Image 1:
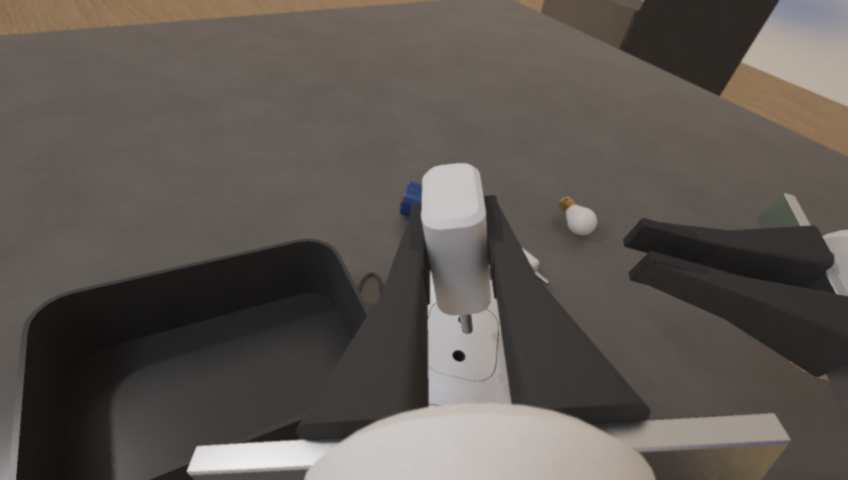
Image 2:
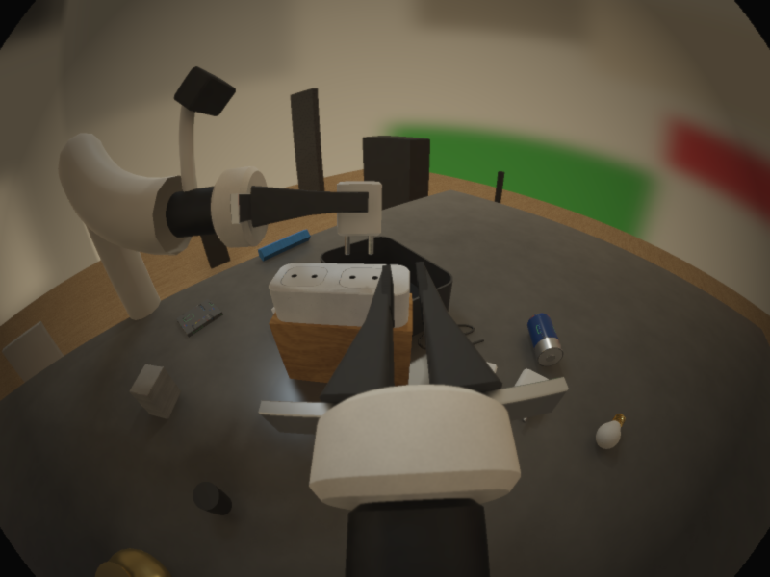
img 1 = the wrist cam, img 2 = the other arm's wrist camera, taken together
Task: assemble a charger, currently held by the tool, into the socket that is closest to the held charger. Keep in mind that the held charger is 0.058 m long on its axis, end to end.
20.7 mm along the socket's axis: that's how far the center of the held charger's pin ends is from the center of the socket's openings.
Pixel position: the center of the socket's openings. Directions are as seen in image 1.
(461, 337)
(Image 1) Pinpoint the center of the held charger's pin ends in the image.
(465, 311)
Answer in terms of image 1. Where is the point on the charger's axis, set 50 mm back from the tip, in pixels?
(453, 209)
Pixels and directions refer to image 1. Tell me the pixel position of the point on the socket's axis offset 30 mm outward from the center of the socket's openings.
(477, 292)
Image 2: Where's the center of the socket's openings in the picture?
(363, 277)
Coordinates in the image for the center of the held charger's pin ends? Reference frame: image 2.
(359, 254)
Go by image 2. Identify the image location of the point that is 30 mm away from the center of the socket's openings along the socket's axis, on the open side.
(361, 245)
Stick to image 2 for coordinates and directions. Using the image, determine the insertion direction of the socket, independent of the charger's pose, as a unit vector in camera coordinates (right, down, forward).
[0.01, 0.82, 0.57]
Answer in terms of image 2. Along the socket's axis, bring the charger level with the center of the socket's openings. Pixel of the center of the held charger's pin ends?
(360, 276)
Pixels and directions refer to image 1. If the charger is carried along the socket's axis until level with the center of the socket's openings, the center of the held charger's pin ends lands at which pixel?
(455, 341)
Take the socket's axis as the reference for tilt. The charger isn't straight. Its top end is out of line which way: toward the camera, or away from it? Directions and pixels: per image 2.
away
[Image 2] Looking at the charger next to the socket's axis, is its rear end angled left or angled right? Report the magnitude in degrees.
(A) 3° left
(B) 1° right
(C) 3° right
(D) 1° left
C
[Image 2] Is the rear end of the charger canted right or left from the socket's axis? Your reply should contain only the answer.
Right
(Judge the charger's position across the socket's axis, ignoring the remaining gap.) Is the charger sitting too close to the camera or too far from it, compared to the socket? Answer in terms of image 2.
Too far
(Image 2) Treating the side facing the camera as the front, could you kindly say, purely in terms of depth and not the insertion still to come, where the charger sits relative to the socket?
Behind it
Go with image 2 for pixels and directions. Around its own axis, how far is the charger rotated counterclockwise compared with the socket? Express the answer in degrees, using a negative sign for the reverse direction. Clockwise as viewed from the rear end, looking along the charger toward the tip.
10
